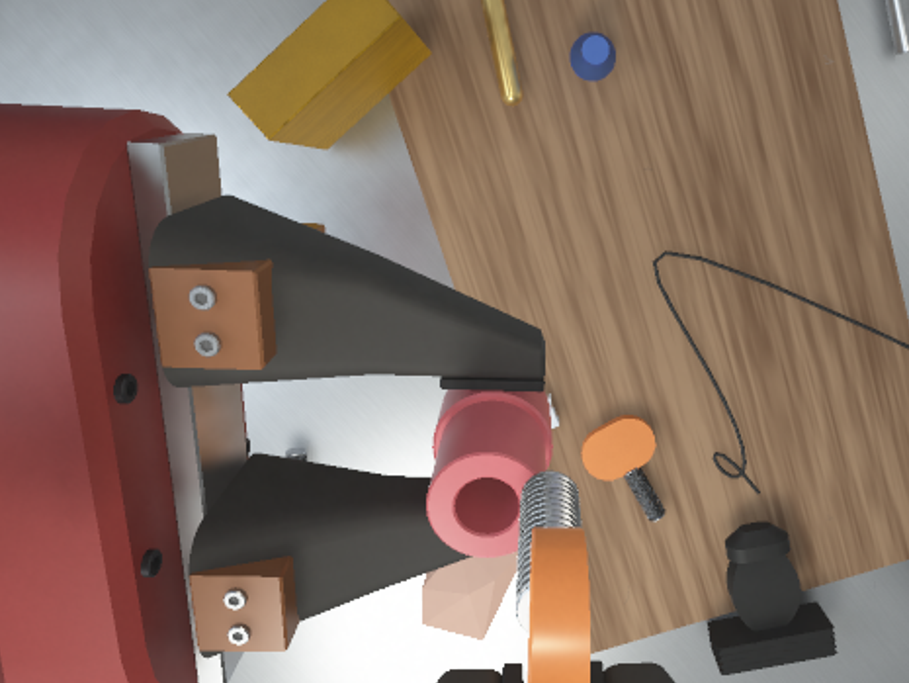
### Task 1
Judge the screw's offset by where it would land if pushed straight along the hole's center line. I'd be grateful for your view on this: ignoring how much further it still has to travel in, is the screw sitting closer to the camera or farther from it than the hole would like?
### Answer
closer
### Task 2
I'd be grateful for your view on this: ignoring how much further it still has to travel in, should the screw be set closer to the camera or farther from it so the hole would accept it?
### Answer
farther
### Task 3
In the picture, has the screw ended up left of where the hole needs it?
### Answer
No
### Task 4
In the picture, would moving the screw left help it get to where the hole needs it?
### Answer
Yes
